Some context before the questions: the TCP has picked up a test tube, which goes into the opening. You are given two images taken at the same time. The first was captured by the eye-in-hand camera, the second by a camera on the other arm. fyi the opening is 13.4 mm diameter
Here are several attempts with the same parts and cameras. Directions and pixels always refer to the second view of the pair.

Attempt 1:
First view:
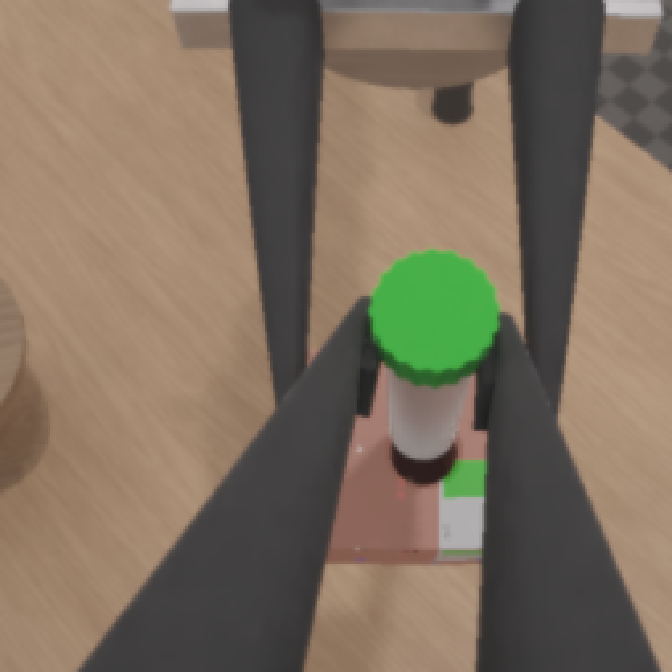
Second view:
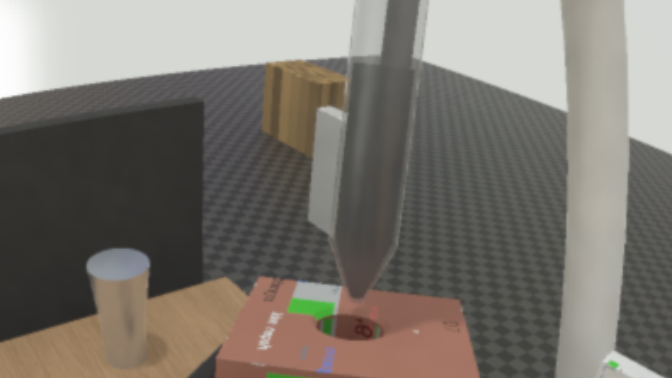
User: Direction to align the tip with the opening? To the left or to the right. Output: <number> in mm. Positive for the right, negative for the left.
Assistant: -1
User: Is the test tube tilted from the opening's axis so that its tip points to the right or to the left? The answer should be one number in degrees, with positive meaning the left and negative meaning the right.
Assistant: 0
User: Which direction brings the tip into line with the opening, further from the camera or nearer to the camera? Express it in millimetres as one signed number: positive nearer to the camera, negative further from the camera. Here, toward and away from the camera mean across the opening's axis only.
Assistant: -2
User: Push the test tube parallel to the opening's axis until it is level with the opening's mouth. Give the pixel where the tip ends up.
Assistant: (353, 326)
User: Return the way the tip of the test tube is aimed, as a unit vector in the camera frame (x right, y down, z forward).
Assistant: [-0.11, 0.95, 0.30]

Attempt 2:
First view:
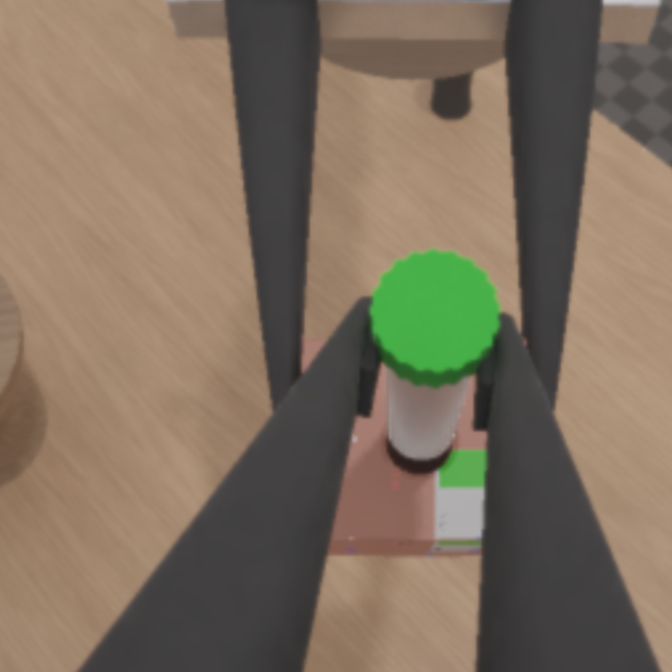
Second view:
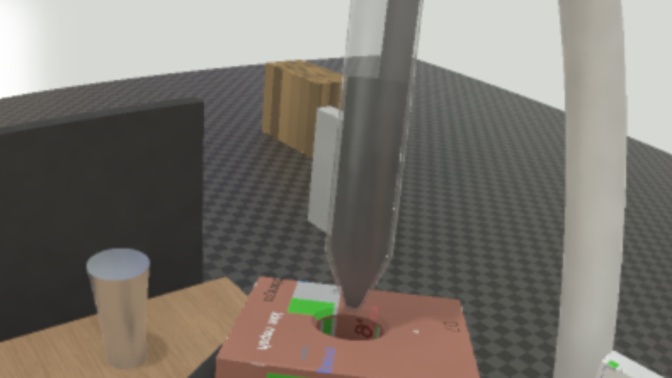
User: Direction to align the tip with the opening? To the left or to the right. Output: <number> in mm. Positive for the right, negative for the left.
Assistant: 0
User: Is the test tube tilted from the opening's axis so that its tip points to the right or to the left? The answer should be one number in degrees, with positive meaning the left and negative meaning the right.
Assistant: 0
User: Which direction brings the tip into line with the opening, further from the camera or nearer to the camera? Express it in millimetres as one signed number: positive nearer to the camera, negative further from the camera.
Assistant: 0
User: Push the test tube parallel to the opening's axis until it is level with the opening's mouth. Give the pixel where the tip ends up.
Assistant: (350, 323)
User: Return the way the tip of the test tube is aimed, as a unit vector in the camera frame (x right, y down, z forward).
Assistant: [-0.10, 0.95, 0.30]

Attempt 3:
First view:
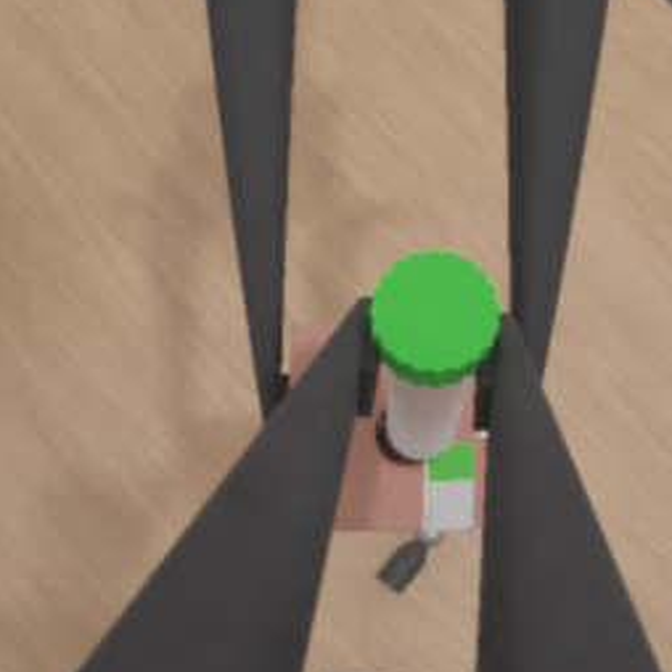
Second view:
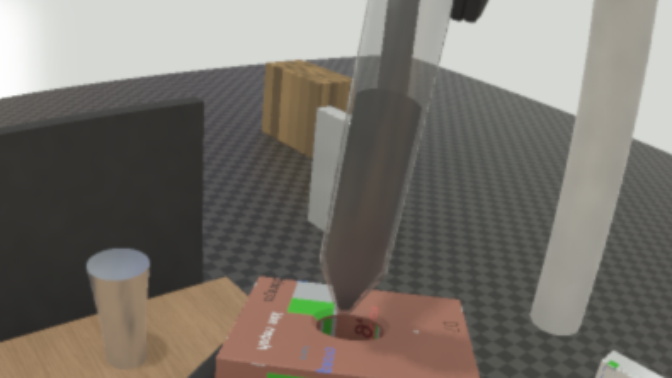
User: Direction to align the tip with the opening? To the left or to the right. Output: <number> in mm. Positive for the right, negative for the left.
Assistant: 2
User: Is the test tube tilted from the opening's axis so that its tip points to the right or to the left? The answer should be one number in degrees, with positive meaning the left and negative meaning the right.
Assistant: 5
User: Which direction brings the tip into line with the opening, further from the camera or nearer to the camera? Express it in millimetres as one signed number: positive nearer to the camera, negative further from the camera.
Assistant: 1
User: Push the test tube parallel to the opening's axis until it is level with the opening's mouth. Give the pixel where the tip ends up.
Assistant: (342, 320)
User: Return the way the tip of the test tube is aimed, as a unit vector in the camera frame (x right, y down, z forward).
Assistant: [-0.17, 0.80, 0.57]

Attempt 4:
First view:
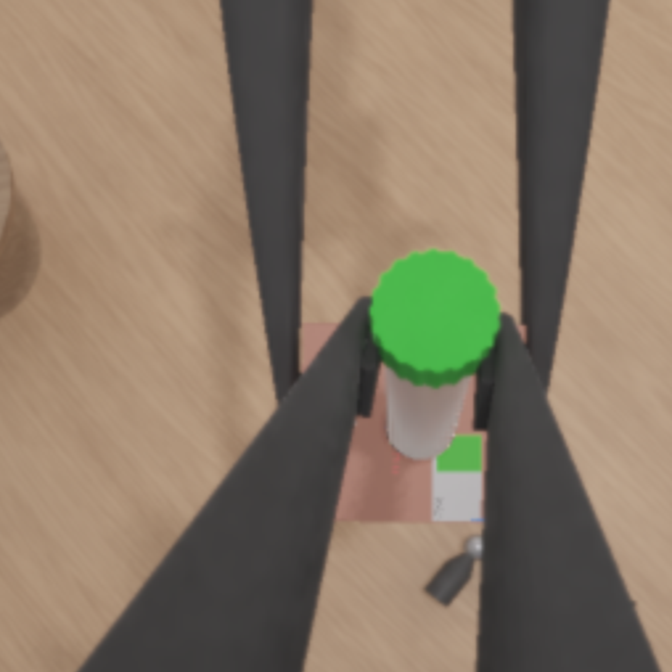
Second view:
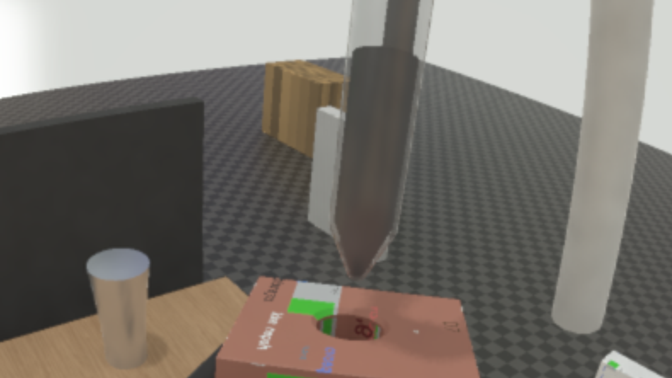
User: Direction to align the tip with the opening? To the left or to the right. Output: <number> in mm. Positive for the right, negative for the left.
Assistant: 0
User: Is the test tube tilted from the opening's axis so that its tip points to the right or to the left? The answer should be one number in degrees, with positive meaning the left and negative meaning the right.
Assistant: 1
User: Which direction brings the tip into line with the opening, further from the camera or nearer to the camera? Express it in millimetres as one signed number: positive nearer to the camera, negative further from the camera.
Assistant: 2
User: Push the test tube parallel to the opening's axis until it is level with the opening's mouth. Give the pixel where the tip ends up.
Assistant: (351, 319)
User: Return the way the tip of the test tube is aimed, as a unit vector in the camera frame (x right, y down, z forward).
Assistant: [-0.10, 0.83, 0.55]

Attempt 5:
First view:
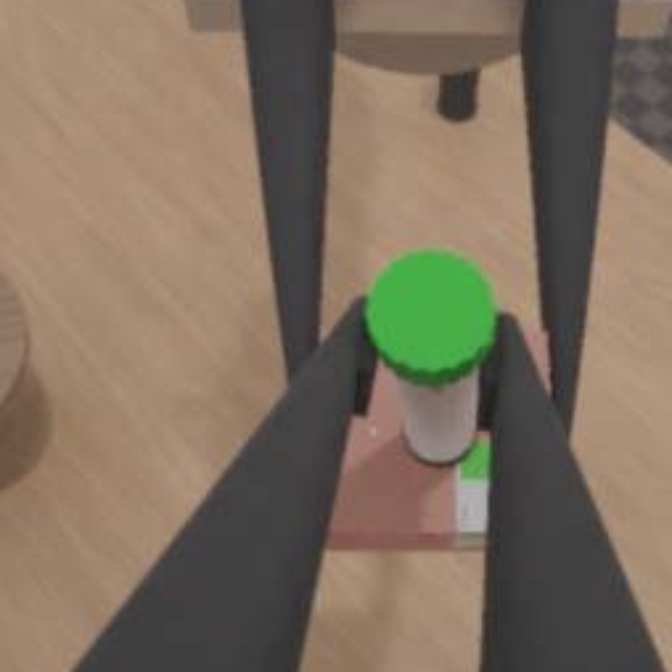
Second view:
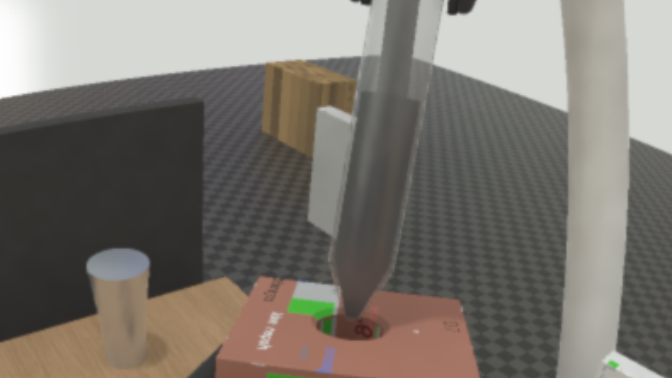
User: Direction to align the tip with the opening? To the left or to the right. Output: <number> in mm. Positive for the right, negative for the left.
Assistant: 0
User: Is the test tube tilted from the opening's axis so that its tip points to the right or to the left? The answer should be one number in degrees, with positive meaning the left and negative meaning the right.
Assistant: 3
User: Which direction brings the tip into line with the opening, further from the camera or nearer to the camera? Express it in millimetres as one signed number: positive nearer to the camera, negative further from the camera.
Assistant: 2
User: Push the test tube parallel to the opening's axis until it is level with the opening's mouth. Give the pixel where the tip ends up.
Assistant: (351, 319)
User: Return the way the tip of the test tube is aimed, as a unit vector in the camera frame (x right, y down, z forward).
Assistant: [-0.16, 0.94, 0.30]
